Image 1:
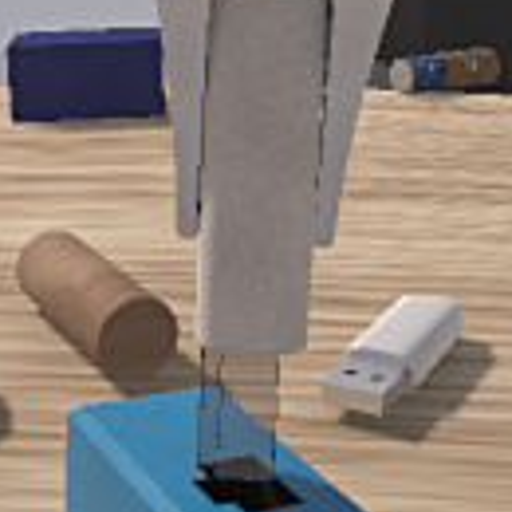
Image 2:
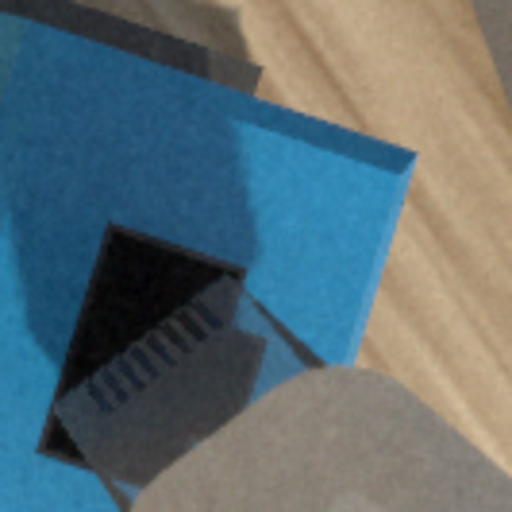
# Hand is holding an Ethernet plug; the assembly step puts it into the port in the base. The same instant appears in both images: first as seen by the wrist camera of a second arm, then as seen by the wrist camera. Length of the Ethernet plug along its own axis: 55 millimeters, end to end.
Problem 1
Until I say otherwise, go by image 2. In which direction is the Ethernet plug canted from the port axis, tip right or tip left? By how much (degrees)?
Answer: right, 5 deg
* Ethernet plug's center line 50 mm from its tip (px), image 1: (268, 29)
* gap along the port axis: 2.8 mm
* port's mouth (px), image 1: (250, 484)
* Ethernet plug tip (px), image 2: (176, 385)
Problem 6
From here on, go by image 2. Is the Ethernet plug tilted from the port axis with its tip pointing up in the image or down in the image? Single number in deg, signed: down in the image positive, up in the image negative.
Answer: -7
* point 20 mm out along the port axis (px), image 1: (265, 326)
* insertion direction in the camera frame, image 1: [-0.10, 0.90, 0.43]
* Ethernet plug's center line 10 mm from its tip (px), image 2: (255, 477)
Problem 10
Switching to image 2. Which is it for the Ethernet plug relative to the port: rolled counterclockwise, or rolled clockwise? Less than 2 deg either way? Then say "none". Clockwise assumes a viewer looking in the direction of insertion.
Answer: clockwise
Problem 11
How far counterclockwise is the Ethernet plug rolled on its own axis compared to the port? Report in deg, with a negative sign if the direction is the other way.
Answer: -31
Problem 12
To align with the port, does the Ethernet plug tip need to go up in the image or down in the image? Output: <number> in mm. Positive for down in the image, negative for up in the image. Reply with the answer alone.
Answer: -0.5
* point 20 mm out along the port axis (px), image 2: (344, 499)
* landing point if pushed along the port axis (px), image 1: (243, 484)
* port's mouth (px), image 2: (142, 360)
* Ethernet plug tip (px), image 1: (245, 463)
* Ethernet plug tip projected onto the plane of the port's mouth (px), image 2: (153, 369)
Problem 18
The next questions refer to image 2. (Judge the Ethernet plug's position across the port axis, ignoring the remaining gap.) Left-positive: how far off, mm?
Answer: -0.6 mm
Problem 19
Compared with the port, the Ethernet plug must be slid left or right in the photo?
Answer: Left
